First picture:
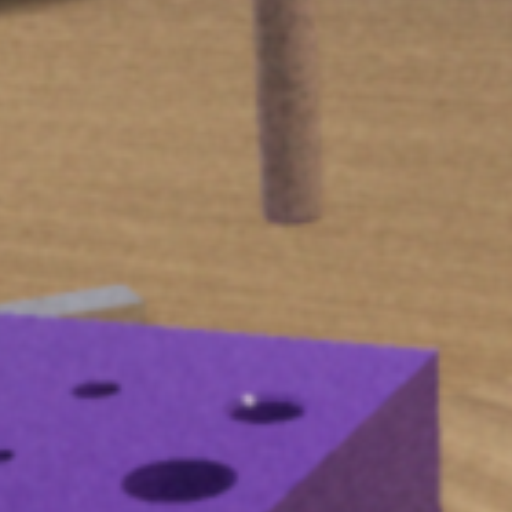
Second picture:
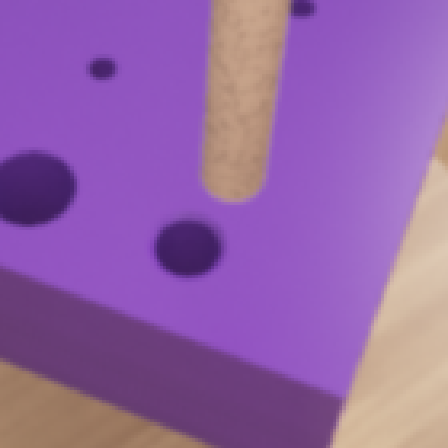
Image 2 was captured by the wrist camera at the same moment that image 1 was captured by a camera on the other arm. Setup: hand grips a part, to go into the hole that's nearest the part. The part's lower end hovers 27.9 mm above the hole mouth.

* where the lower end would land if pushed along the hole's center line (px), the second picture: x=224, y=271
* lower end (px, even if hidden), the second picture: x=232, y=178
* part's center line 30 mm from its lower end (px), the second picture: x=246, y=46
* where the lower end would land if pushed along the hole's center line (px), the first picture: x=301, y=392
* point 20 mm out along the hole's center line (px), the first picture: x=260, y=281
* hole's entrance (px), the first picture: x=267, y=407
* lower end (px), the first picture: x=293, y=218
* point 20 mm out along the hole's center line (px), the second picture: x=189, y=179
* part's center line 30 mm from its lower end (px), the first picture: x=284, y=21
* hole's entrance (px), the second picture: x=187, y=244
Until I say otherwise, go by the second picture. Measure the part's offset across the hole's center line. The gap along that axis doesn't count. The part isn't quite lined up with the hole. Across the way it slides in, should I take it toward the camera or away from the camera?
away
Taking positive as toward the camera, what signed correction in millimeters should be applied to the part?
-4.7 mm
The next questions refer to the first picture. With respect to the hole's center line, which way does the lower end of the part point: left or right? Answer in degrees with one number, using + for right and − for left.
0
